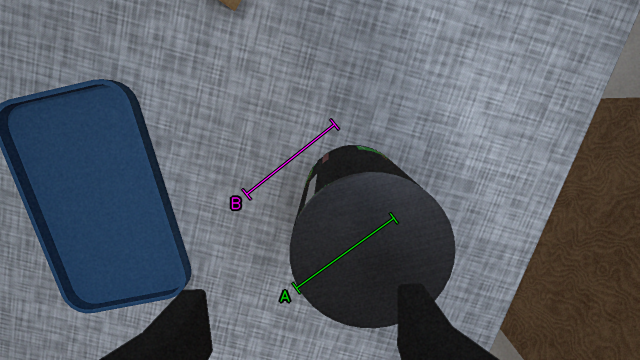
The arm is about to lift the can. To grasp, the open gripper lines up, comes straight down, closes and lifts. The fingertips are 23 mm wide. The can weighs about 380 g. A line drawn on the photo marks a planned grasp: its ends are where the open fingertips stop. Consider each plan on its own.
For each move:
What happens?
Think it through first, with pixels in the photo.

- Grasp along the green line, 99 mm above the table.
Open fingertips: [296, 288] and [393, 218]
Way in: a finger hits the can at [413, 244].
Answer: A finger hits the can on the way in.

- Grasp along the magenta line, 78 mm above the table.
Open fingertips: [246, 194] and [334, 124]
Way in: clear.
Between the pads: nothing. They close 6 mm to the side of it.
Answer: The fingers miss it, and close on air.
